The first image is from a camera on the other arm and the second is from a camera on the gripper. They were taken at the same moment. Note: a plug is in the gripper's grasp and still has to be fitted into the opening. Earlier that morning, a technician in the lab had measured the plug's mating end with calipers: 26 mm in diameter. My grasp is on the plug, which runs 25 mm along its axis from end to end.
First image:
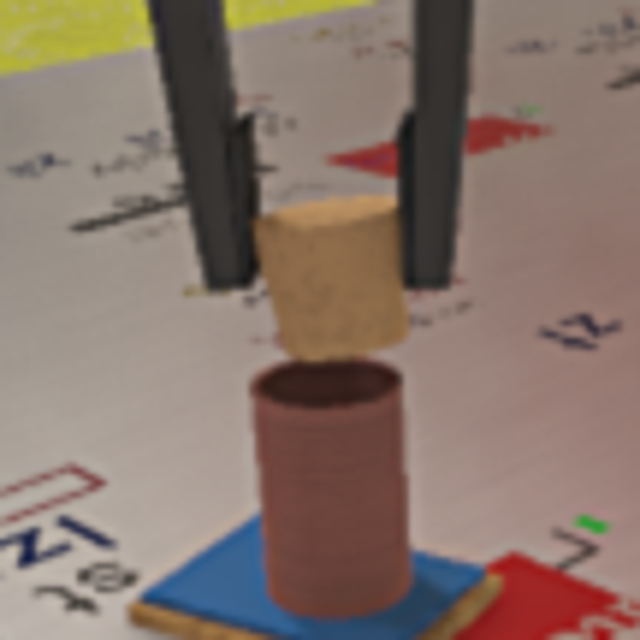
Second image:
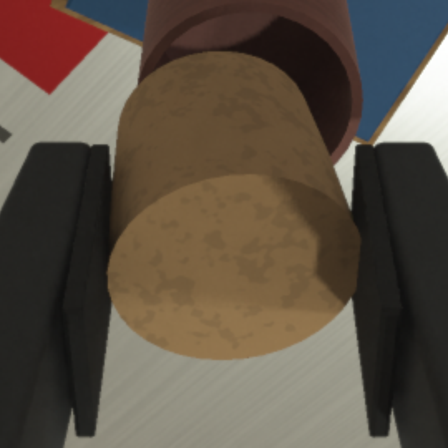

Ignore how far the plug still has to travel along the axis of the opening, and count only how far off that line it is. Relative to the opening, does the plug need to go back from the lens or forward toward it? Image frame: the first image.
Back from the lens, 1.7 mm.
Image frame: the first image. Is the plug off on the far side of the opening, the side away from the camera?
No
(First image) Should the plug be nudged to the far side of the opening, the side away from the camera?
Yes
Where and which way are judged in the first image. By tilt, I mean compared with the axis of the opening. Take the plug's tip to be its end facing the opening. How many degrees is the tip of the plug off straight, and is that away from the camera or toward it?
7°, toward the camera
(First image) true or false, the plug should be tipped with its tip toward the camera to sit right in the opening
false
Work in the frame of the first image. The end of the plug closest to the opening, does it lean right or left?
It leans right.
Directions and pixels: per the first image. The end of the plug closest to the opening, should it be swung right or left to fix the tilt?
It should be swung left.
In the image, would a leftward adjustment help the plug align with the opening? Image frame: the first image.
Yes
